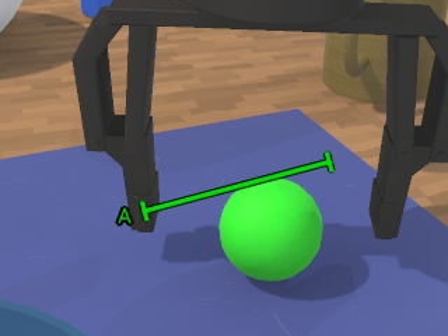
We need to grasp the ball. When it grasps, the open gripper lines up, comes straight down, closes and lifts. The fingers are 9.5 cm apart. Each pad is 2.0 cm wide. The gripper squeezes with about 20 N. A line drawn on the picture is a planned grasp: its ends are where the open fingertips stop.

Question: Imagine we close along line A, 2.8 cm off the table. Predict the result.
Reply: A finger catches its edge, and pushes it aside.
